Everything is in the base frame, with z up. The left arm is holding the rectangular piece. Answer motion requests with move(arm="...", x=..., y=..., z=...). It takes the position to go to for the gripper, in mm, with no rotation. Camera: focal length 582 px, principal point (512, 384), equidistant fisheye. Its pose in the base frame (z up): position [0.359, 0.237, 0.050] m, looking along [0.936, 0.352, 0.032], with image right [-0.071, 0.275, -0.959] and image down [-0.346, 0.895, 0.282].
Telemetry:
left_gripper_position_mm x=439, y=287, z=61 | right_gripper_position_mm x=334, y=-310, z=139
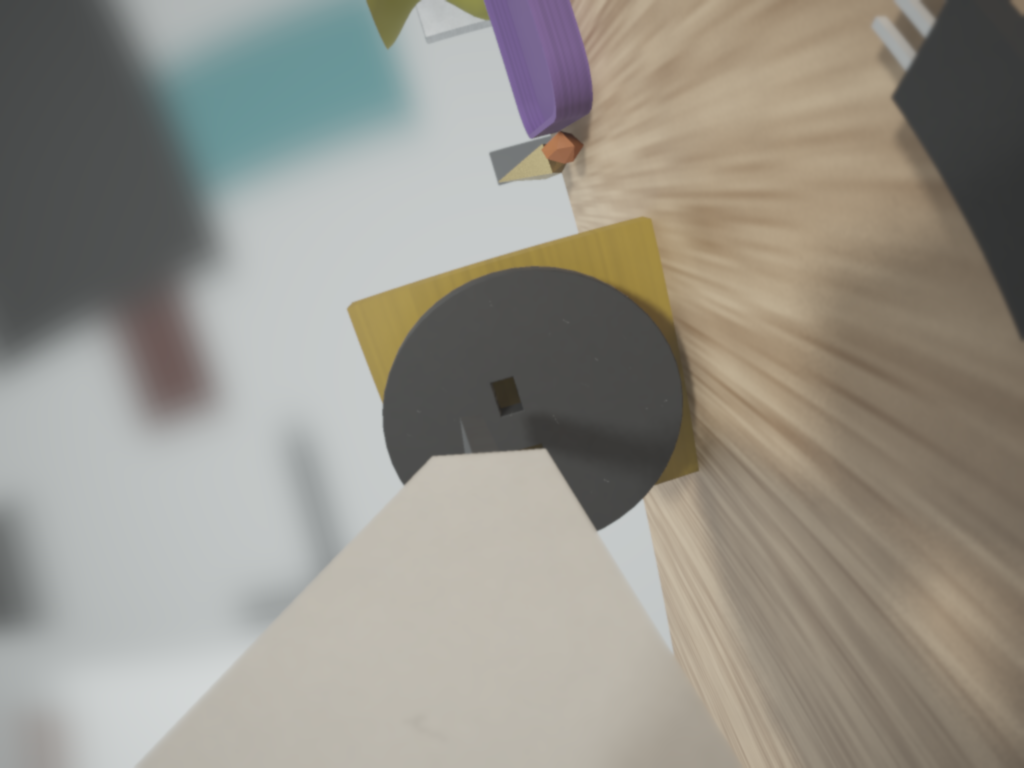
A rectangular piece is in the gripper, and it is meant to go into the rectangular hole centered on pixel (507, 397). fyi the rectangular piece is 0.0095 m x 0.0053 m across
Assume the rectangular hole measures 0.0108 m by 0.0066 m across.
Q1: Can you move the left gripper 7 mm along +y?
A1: move(arm="left", x=439, y=294, z=61)
